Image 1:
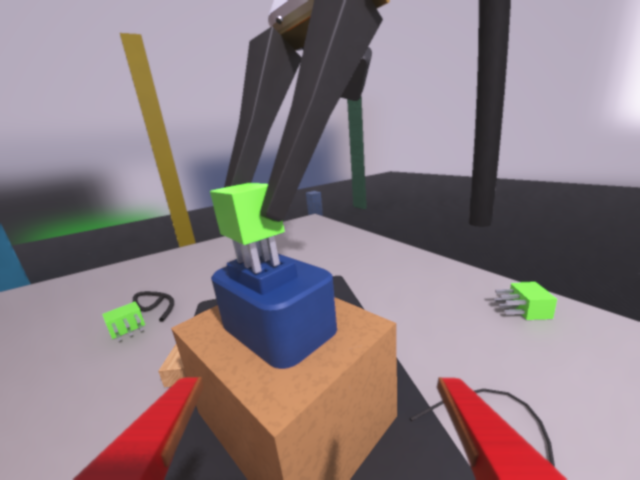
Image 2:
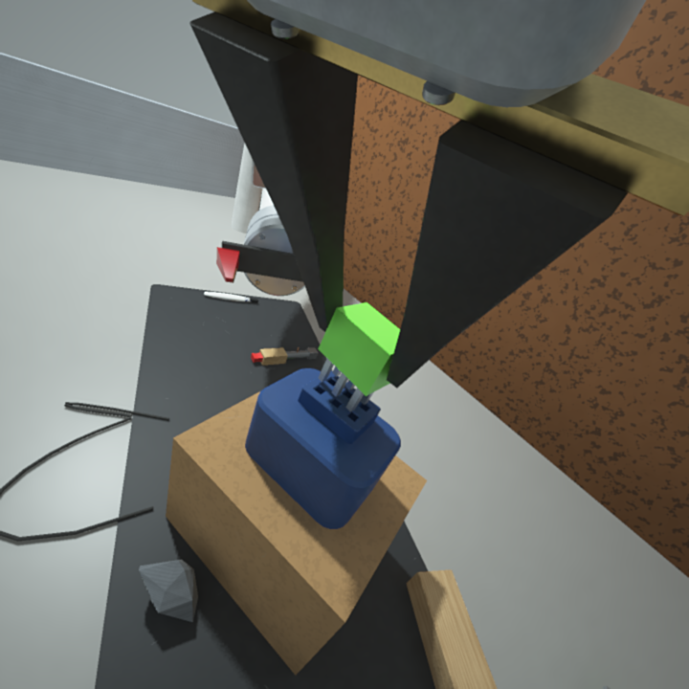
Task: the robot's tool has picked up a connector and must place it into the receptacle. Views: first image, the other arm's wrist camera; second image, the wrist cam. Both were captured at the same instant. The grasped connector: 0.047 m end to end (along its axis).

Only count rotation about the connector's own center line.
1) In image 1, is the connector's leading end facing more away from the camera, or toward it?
Away
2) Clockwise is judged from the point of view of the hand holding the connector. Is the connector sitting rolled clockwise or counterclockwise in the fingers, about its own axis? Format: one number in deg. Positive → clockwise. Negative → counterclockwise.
+8.3
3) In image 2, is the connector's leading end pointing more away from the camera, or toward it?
Away
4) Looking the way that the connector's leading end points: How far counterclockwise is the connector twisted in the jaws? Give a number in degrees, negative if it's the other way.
-8.3
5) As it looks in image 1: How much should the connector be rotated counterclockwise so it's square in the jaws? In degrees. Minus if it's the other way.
+8.3
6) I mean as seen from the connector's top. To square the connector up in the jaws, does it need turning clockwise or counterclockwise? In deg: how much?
Counterclockwise, 8.3°
